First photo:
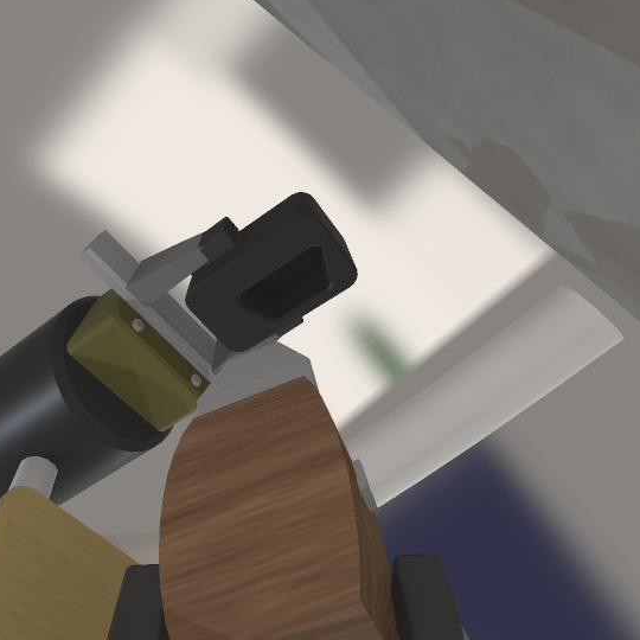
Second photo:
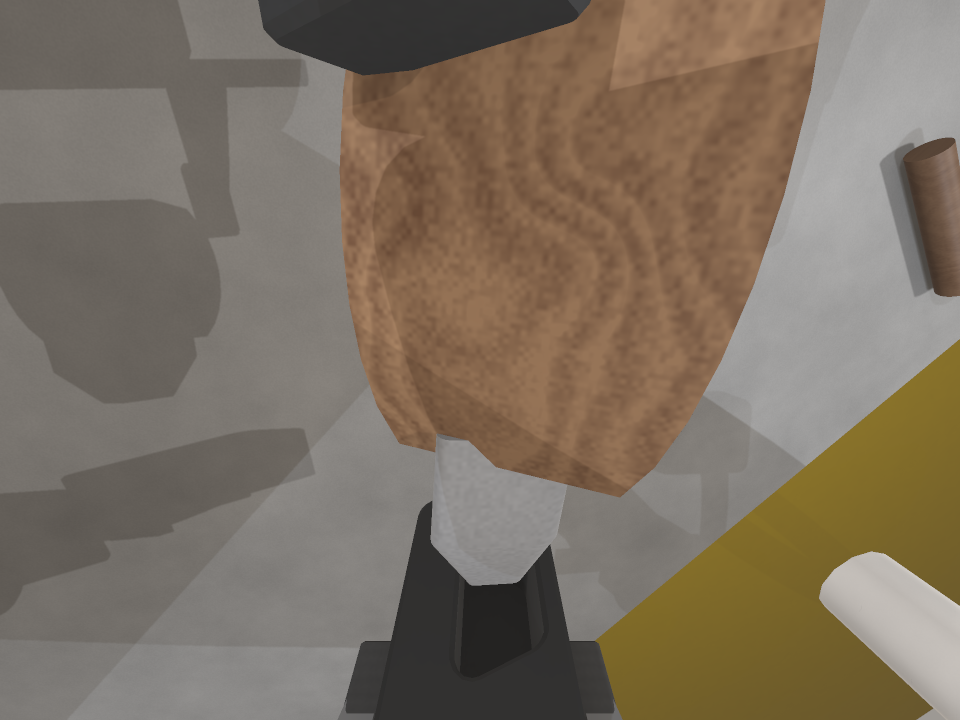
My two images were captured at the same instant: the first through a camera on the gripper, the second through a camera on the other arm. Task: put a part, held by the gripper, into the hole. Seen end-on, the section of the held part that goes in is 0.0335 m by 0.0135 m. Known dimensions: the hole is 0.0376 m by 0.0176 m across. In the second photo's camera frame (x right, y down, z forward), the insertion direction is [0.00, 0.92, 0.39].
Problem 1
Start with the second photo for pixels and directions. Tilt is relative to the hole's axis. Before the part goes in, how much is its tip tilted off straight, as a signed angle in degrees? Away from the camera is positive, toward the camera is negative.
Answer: -4°

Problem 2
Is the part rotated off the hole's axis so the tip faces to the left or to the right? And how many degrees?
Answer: Left, 5 degrees

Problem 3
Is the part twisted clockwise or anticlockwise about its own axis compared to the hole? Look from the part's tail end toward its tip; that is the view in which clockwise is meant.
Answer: Clockwise

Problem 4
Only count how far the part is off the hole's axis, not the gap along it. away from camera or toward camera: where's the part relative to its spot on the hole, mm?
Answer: toward camera, 14 mm

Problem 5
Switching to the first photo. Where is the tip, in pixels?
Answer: (256, 359)

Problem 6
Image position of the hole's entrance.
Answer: (289, 288)

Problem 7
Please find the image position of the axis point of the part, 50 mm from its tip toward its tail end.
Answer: (277, 535)

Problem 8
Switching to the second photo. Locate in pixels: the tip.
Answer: (504, 542)

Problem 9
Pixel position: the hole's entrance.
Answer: (498, 574)

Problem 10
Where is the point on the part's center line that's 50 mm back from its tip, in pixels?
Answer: (554, 199)

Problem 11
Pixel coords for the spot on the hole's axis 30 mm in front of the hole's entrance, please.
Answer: (501, 468)

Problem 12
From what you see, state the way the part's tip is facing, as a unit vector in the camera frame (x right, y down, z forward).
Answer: [-0.09, 0.94, 0.32]

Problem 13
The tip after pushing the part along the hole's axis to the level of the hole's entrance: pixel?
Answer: (500, 647)

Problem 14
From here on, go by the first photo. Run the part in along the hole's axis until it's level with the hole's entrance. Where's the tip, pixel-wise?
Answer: (258, 308)

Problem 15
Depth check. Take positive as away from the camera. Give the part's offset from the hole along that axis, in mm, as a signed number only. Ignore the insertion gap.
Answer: +8

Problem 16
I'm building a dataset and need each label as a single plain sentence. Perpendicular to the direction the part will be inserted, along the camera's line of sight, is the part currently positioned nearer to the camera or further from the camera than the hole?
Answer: It is positioned further from the camera.

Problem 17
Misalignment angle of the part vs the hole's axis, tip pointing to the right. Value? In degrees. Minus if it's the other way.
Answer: -6

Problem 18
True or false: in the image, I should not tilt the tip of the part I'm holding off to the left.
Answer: True
